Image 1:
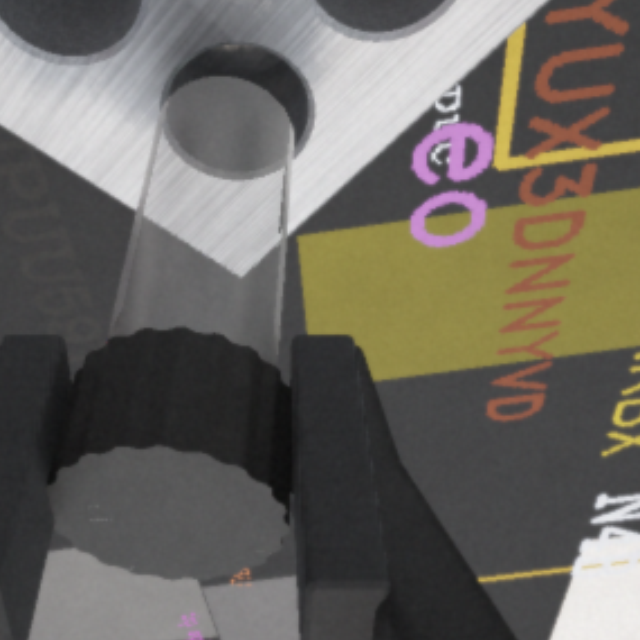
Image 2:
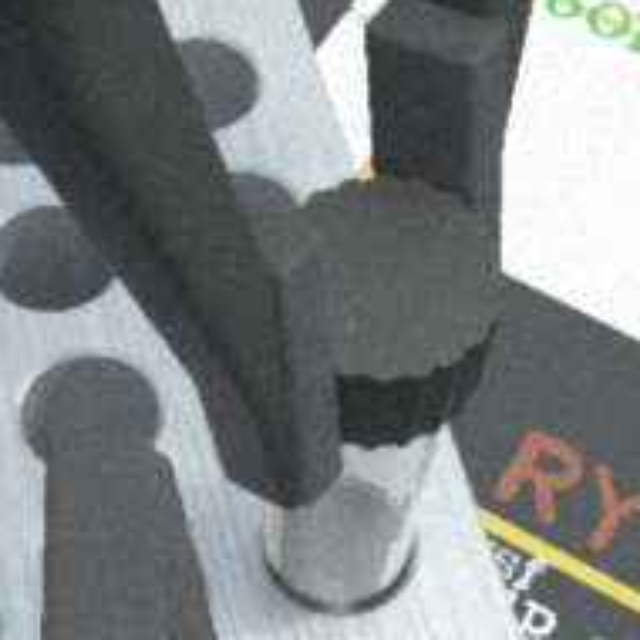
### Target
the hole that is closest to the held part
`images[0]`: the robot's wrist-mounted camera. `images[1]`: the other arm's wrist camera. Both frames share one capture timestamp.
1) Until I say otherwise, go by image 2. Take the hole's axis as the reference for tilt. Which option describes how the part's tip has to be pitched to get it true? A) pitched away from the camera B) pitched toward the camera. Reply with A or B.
B
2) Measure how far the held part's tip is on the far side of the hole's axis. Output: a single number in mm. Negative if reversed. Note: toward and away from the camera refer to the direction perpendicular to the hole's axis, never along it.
-1.6
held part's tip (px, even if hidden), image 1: (225, 134)
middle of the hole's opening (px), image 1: (237, 115)
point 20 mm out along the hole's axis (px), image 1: (236, 201)
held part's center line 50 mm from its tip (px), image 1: (184, 405)
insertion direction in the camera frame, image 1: [0.00, -0.77, 0.64]
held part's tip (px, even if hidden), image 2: (335, 538)
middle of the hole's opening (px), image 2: (338, 544)
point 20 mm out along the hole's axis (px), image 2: (353, 471)
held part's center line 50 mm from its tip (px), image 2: (369, 350)
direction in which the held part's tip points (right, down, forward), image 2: [0.07, 0.39, 0.92]
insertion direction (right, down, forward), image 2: [0.04, 0.45, 0.89]
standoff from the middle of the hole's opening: 4.5 mm
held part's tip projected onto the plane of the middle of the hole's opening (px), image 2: (332, 554)
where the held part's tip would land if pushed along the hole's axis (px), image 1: (226, 116)
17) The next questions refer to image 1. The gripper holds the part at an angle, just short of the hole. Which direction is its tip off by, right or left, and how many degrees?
Right, 4.2 degrees
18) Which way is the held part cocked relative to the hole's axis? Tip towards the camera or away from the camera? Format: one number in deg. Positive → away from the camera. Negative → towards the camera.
-1.4
